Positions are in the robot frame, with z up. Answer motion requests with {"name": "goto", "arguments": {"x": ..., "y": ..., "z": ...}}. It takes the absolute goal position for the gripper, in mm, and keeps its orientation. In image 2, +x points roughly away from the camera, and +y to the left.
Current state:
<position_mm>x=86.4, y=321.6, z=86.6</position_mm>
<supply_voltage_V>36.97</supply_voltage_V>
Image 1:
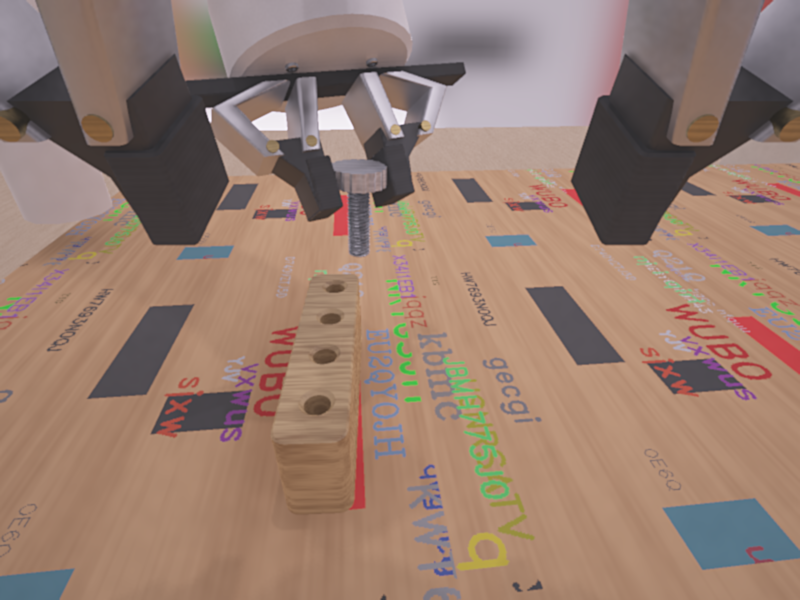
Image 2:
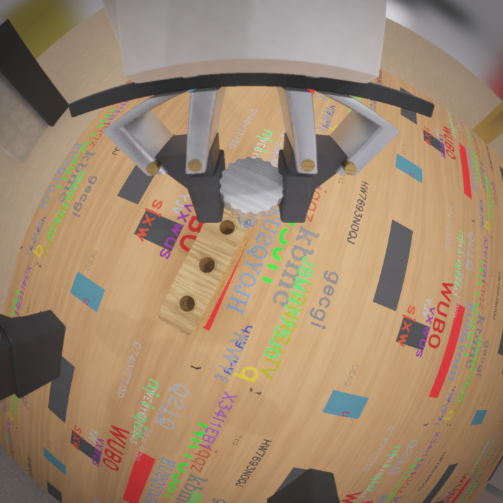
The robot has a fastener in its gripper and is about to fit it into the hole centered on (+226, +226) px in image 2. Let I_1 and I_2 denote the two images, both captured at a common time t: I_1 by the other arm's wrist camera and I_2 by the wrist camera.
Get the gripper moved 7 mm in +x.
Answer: {"name": "goto", "arguments": {"x": 93.4, "y": 321.6, "z": 86.6}}
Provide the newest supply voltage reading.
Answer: 36.97 V
